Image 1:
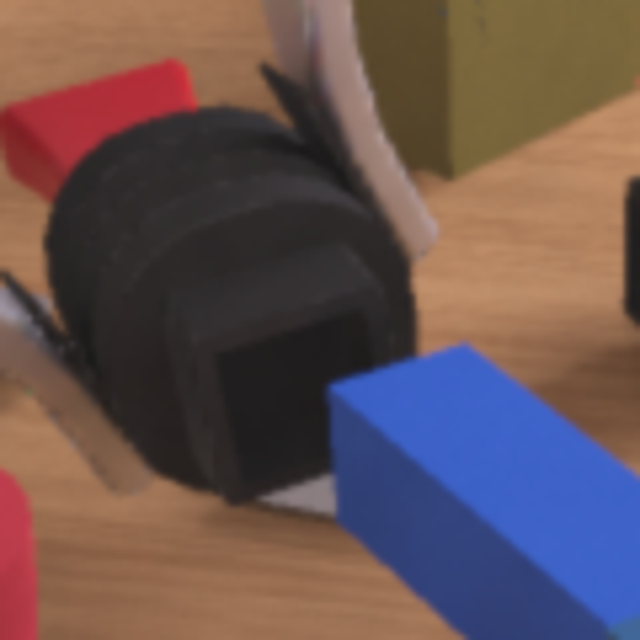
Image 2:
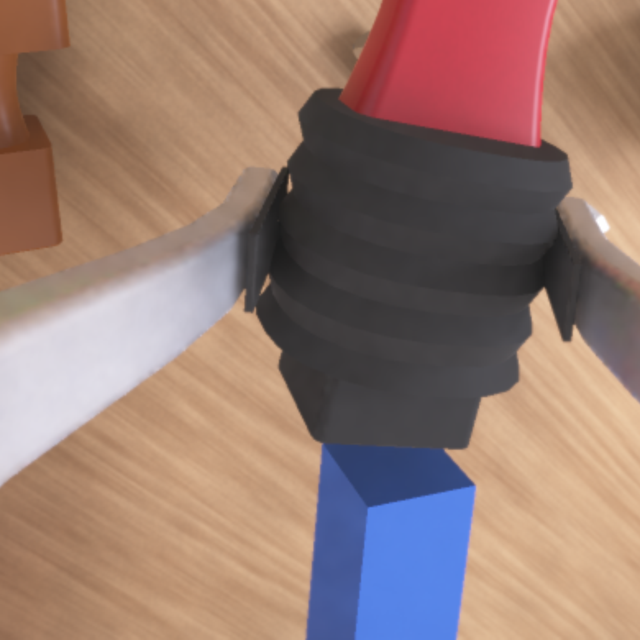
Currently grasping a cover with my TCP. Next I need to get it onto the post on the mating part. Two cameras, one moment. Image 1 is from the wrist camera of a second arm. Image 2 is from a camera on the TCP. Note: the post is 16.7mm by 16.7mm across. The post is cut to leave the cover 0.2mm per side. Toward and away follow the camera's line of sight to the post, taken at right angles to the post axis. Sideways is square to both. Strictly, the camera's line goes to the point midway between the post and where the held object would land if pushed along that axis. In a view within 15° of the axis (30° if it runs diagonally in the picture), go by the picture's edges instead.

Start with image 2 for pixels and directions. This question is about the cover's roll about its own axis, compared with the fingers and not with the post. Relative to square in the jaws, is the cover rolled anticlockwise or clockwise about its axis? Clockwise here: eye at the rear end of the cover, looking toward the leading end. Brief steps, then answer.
Across its leading end, its midline runs from (292, 401) to (441, 410)
Square in the fingers, that would run from (291, 388) to (447, 423)
So it's rolled about 20° anticlockwise
Answer: Anticlockwise

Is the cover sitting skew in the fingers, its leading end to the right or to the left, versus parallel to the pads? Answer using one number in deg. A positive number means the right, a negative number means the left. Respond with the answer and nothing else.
-8

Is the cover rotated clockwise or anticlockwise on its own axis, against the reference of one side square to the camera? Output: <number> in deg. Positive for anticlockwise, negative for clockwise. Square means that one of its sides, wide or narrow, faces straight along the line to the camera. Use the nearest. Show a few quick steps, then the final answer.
Across its leading end, its midline runs from (292, 401) to (441, 410)
Square to the camera, that would run from (291, 386) to (447, 426)
So it's rolled about 24° anticlockwise
Answer: 24

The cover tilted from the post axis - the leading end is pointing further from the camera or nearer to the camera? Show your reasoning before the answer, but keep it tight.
If it were straight, the cover would be seen about 61° from end-on
It's seen about 65° from end-on
Its rear end leans 65 - 61 = 4° further from the camera, so its leading end points nearer to the camera
Answer: Nearer

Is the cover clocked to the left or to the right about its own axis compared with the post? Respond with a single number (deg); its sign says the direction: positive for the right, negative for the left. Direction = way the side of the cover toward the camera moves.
-7

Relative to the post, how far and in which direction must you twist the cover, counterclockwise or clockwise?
Twist it 7° counterclockwise.

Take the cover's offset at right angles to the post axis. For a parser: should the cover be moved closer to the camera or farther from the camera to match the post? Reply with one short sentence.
It should be moved farther from the camera.

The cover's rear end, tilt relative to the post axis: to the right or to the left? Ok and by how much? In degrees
8° right

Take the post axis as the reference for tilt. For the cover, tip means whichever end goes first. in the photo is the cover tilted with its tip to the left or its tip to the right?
left
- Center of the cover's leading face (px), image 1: (303, 397)
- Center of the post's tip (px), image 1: (400, 432)
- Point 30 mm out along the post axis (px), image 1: (266, 318)
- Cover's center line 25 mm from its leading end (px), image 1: (228, 296)
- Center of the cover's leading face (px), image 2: (369, 406)
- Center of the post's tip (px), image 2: (397, 463)
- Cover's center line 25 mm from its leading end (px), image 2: (412, 235)
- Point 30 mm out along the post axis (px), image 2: (418, 268)
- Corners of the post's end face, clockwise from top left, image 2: (322, 442), (422, 425), (476, 485), (368, 507)
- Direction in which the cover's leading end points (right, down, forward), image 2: [-0.24, 0.96, 0.17]
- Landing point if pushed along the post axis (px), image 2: (362, 474)
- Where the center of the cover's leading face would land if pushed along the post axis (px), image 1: (352, 440)
